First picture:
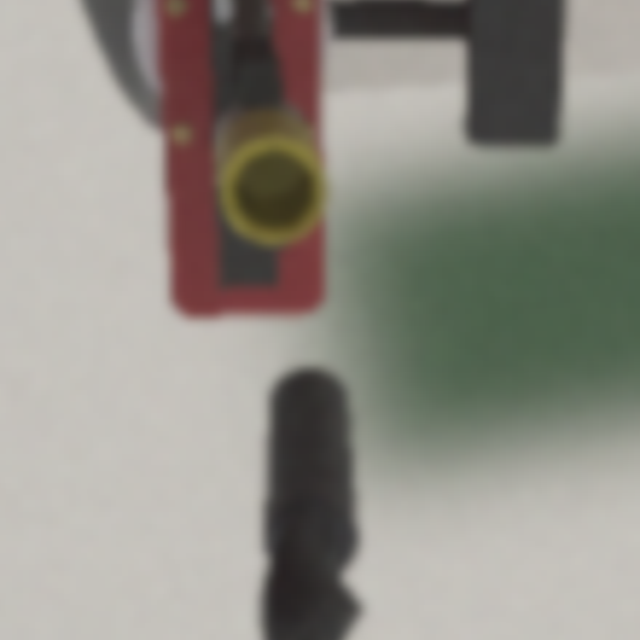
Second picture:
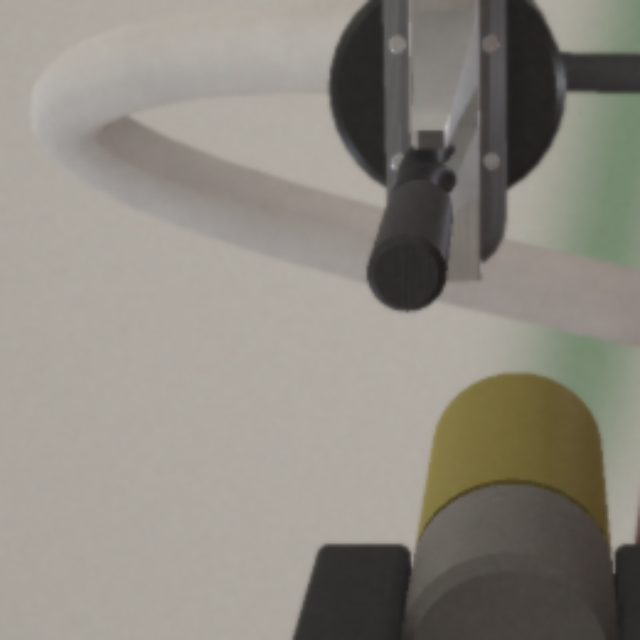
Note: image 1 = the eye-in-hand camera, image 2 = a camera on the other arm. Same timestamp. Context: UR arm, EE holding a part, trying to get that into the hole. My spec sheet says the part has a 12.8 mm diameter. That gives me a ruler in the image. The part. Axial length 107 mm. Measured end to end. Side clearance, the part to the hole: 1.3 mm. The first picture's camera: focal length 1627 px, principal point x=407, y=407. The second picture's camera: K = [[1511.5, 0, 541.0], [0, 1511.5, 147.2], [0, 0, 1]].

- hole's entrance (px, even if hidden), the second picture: x=517, y=452
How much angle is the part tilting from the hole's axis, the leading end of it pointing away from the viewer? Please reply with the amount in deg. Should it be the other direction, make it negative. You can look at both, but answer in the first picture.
-1
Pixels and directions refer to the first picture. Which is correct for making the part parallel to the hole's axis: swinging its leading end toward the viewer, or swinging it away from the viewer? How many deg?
away, 1 degree
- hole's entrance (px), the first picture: x=275, y=191
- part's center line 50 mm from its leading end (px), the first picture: x=311, y=552
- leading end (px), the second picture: x=406, y=275
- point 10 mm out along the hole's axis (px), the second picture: x=518, y=417
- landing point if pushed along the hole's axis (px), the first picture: x=283, y=286
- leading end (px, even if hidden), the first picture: x=308, y=400
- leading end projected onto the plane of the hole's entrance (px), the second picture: x=361, y=442
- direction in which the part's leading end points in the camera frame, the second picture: [0.04, 0.17, -0.98]
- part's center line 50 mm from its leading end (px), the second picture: x=420, y=209
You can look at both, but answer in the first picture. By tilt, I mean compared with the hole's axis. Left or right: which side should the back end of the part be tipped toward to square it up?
Right
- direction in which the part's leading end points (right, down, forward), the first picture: [-0.06, -0.39, 0.92]
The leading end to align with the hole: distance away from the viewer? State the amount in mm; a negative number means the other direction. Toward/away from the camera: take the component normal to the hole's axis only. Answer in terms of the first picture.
-18
